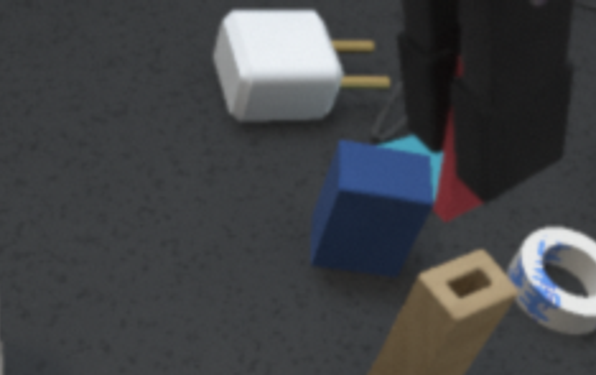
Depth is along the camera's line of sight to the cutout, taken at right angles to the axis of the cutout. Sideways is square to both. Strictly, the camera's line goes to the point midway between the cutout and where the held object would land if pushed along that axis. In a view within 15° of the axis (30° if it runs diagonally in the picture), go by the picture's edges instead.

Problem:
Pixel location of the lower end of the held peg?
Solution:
[459, 205]
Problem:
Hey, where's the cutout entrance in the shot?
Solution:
[470, 282]
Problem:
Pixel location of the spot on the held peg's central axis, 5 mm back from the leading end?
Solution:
[462, 189]
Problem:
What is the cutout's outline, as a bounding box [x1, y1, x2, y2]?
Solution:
[445, 267, 494, 298]
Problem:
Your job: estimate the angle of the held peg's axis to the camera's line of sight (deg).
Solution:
38.0°
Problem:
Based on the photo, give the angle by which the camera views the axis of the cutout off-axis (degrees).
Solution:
44.2°
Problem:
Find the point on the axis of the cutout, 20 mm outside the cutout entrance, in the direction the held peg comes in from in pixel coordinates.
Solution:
[506, 224]
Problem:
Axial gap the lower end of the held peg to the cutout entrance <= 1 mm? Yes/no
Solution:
no
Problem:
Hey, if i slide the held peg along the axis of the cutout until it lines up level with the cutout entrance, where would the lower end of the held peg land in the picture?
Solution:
[411, 294]
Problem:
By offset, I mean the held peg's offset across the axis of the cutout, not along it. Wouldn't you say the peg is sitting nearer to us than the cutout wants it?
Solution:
Yes
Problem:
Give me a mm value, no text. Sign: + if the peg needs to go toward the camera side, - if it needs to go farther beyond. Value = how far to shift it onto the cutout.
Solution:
-11.1
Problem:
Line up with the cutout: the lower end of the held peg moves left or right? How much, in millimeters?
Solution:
right, 9.6 mm
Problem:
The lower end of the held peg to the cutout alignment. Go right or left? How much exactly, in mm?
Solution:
right, 9.6 mm
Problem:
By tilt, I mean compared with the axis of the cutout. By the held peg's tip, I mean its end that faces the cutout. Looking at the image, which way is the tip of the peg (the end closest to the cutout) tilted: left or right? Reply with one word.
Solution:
right
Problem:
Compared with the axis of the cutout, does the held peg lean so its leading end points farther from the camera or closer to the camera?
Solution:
farther
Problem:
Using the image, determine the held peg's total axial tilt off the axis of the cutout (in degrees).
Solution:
14.8°
